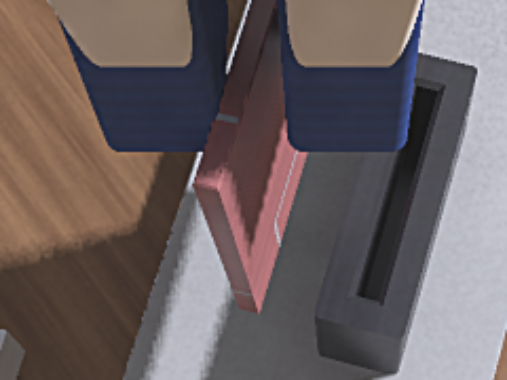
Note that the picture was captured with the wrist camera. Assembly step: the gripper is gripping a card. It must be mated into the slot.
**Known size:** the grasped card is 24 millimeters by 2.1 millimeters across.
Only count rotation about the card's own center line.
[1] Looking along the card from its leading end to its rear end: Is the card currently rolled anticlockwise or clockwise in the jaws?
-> anticlockwise

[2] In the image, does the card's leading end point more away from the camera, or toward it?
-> away
